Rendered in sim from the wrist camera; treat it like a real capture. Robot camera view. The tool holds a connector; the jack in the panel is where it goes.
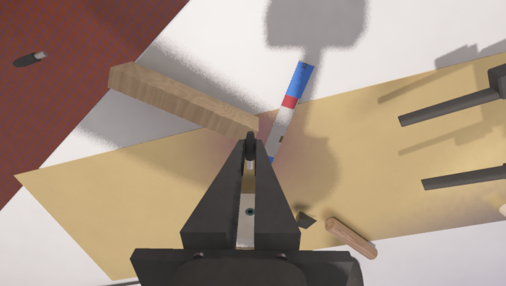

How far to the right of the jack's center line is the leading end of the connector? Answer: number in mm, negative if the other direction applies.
0.4

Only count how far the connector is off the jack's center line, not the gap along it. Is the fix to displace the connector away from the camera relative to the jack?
Yes

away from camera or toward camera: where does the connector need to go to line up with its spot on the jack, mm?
away from camera, 12.6 mm

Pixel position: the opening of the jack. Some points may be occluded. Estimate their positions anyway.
(250, 211)

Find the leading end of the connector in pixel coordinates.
(249, 168)

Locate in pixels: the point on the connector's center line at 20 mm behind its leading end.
(250, 150)

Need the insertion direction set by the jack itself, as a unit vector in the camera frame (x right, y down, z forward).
[0.01, 0.89, 0.46]

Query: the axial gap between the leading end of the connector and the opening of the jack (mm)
67.8

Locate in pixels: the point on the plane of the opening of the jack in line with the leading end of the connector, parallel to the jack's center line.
(250, 220)
